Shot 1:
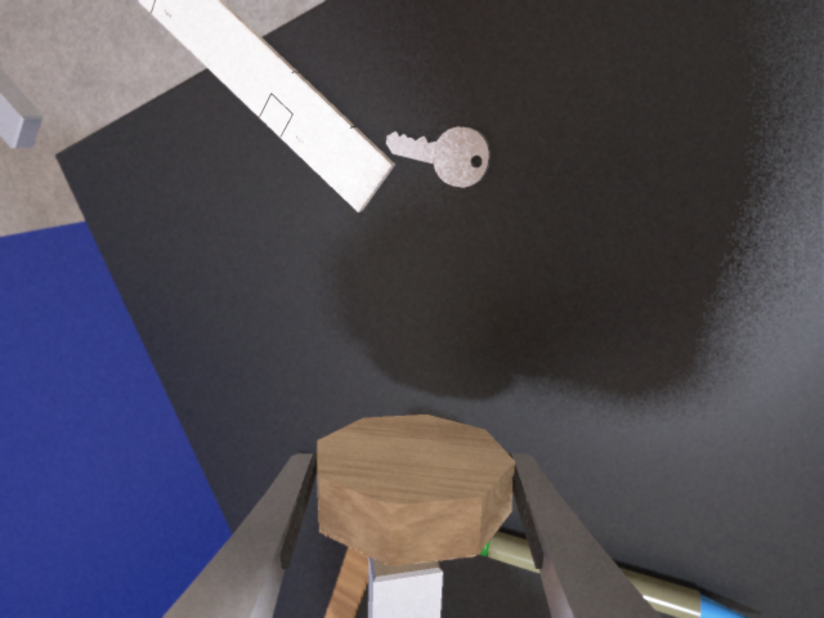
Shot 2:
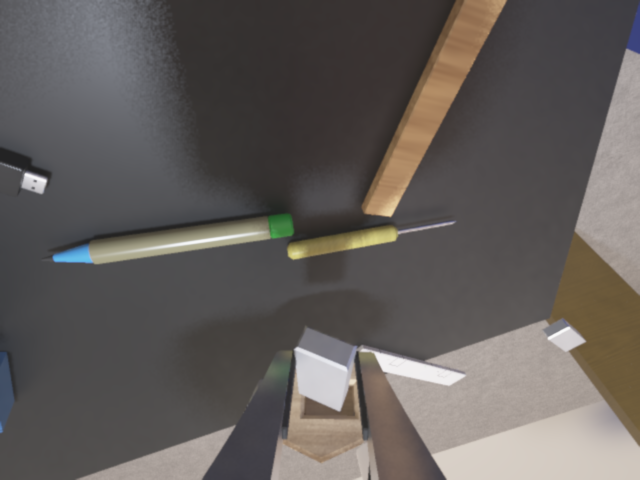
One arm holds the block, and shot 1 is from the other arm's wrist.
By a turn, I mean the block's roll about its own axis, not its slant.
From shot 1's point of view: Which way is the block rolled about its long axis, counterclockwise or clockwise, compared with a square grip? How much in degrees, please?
counterclockwise, 22°
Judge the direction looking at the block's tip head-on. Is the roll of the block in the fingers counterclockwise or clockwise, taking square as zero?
counterclockwise
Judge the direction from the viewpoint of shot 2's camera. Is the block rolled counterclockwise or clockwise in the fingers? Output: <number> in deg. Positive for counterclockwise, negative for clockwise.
-22
